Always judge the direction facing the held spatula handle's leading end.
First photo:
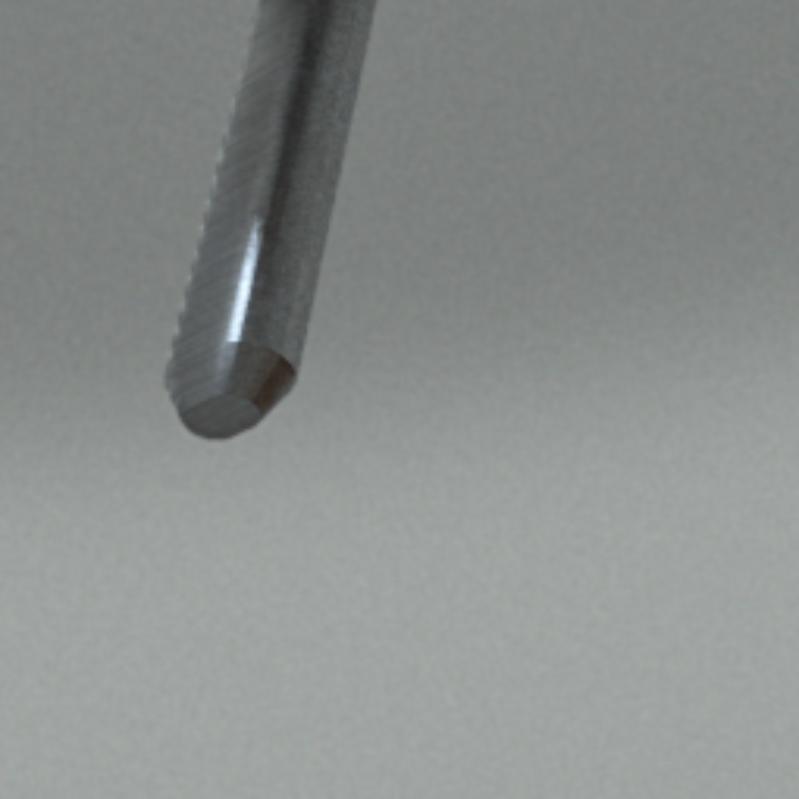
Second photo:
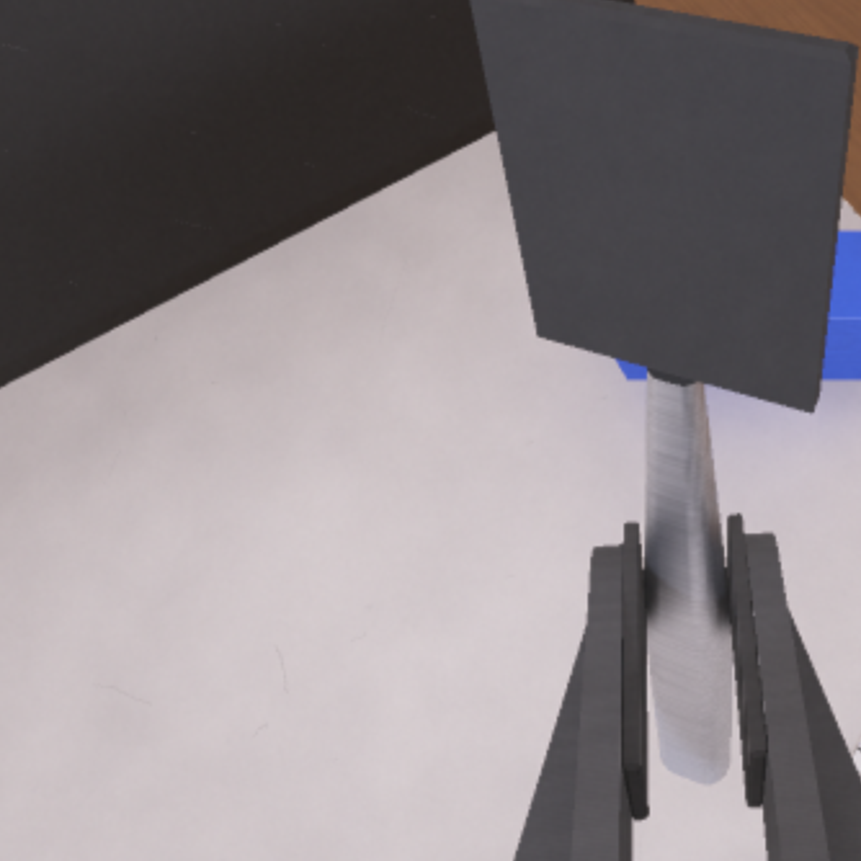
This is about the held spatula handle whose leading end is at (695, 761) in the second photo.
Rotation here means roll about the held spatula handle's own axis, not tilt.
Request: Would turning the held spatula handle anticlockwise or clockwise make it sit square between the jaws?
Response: Clockwise
